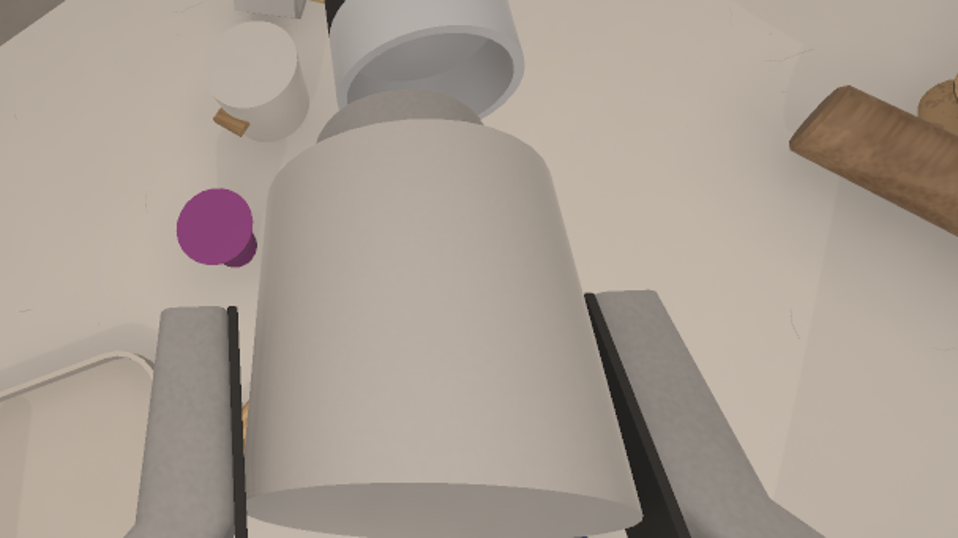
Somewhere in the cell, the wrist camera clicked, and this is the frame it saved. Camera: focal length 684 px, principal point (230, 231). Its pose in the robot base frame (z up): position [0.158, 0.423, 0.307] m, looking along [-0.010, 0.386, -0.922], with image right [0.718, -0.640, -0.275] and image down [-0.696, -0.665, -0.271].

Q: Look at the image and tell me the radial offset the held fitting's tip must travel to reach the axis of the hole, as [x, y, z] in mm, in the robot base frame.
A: [4.5, -3.7, -1.4]

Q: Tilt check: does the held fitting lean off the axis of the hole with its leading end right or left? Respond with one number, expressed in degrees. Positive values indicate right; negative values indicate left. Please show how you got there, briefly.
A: Leading end at (397, 142)
50 mm back along its center line: (426, 497)
If it were straight, that would be at (458, 501)
The difference has a component of 29.0 px left
At about 9.01 px/mm, that's 29.0 / 9.01 = 3.2 mm
Its tail end leans asin(3.2 / 50) = 4° that way, so its leading end points right
Answer: +4

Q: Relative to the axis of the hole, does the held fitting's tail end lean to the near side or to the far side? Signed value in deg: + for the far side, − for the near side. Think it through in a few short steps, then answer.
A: If it were straight, the held fitting would be seen about 58° from end-on
It's seen about 53° from end-on
Its tail end leans 58 - 53 = 5° to the near side, so its leading end points to the far side
Answer: -5

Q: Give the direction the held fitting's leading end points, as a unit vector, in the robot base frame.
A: [0.64, 0.73, -0.24]

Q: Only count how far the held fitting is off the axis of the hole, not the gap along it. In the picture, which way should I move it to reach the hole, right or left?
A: right

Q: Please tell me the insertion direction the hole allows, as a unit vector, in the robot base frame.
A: [0.60, 0.79, -0.15]
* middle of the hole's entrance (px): (428, 89)
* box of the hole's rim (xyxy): [347, 33, 513, 134]
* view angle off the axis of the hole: 55°
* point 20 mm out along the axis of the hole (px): (451, 203)

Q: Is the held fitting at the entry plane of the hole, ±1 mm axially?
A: no
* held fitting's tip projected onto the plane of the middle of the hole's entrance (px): (389, 91)
